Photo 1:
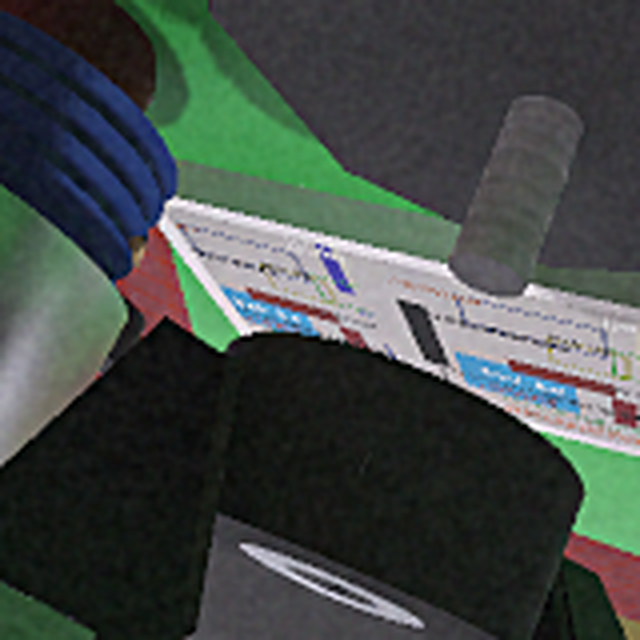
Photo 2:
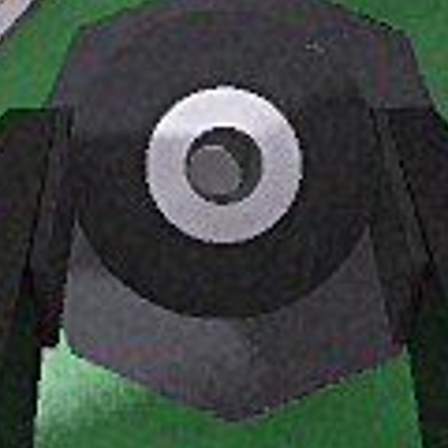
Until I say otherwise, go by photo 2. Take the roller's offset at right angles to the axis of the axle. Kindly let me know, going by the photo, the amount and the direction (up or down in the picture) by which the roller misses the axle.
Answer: Up, 3.2 mm
